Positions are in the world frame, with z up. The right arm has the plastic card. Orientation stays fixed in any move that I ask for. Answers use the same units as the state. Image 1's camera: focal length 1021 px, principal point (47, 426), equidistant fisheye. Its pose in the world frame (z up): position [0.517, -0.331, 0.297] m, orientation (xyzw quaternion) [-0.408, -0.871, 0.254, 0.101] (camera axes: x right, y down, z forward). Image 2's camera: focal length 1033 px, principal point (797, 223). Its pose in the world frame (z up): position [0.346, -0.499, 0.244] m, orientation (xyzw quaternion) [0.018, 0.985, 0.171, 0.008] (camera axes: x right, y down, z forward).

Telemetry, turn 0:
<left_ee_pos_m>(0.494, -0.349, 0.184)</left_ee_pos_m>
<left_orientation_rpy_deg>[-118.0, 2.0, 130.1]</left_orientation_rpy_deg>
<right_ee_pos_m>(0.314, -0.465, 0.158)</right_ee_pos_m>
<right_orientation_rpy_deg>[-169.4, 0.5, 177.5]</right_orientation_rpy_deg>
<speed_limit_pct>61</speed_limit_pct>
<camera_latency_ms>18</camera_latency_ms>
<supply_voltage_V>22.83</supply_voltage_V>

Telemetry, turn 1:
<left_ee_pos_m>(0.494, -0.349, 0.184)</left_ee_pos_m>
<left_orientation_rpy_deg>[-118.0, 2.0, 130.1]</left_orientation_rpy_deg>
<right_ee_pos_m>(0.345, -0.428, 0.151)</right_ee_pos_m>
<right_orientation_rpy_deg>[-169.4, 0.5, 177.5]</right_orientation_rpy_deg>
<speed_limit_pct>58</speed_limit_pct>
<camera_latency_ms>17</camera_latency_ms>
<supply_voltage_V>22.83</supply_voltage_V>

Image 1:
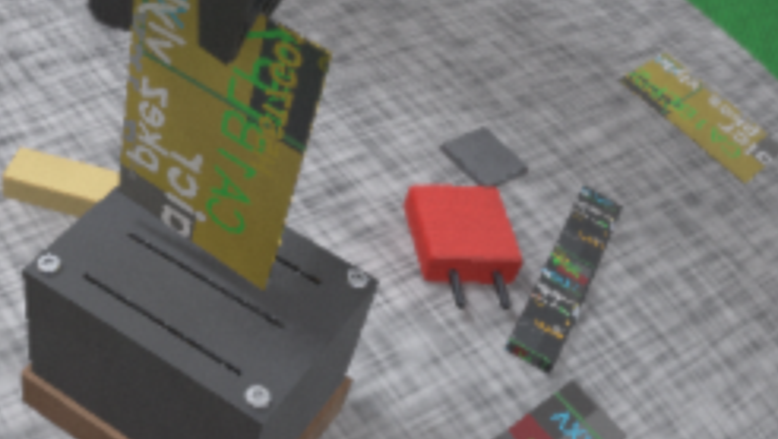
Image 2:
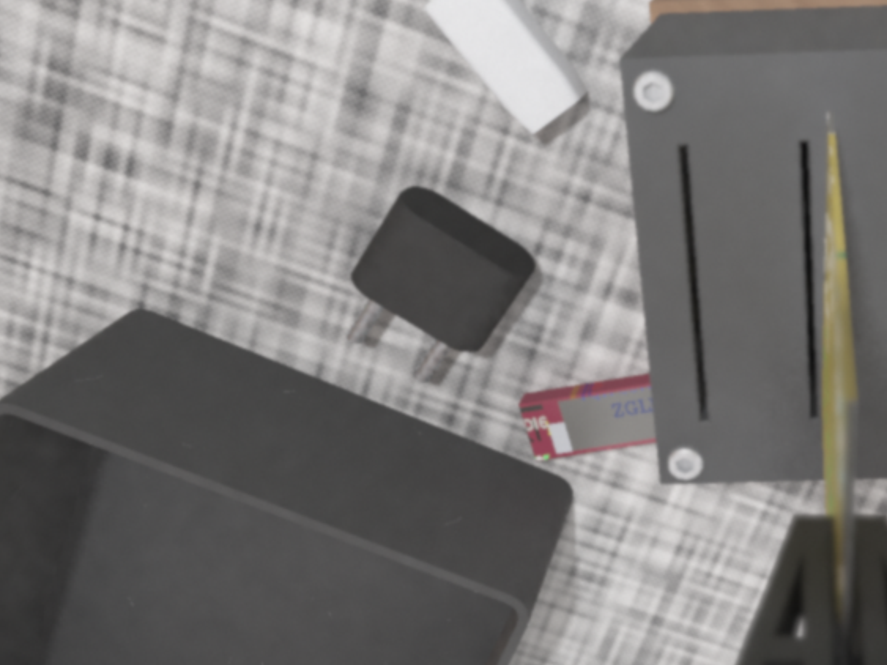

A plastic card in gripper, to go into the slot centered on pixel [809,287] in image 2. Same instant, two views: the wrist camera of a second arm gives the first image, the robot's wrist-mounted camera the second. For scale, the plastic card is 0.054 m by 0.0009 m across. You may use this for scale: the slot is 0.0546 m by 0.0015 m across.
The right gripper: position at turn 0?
(0.314, -0.465, 0.158)

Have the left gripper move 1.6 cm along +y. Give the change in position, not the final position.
(0.000, 0.016, 0.000)

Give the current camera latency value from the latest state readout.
17 ms
